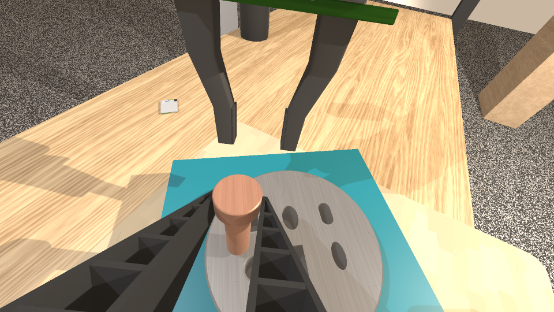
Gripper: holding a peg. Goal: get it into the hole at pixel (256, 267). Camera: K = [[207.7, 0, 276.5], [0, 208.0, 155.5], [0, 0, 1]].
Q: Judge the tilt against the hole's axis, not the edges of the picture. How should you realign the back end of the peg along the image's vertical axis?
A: Tilt it down
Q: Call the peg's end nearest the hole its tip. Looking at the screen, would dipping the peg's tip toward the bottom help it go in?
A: No
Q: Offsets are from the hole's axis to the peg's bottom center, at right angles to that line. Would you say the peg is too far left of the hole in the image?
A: Yes
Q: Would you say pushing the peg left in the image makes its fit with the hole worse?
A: Yes
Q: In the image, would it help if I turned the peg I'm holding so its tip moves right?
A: Yes
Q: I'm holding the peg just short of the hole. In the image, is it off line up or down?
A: up
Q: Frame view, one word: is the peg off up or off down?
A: up
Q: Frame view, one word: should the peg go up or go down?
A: down
